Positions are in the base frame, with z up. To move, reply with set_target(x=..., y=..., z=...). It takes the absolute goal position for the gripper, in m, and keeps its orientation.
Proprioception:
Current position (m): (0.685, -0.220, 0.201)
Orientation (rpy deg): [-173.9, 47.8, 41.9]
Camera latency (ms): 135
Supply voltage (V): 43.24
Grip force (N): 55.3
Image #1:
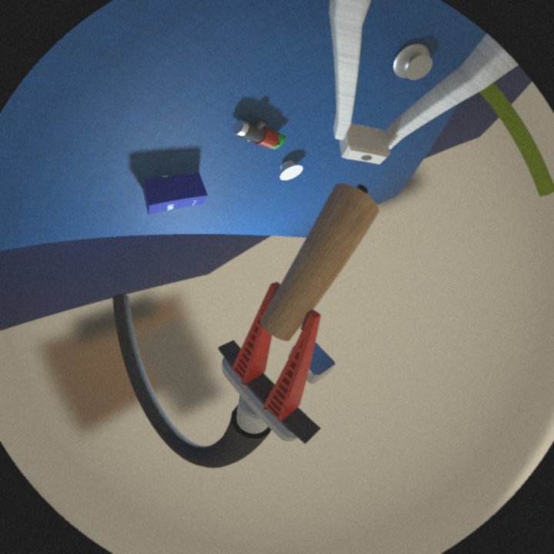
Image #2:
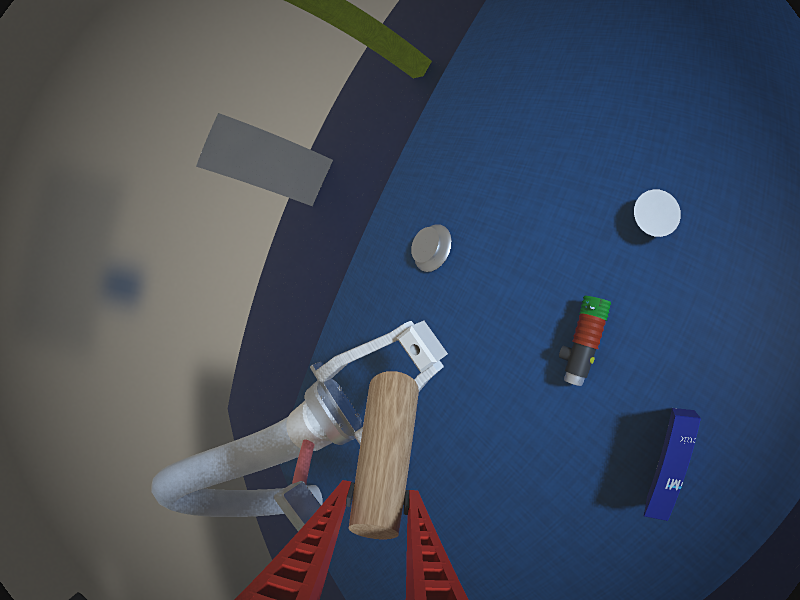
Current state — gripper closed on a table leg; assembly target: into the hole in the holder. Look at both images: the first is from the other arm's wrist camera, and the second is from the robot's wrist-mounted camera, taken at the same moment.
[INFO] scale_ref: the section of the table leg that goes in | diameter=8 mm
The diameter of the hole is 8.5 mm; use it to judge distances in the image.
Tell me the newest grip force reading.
55.3 N
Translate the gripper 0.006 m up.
set_target(x=0.685, y=-0.220, z=0.207)
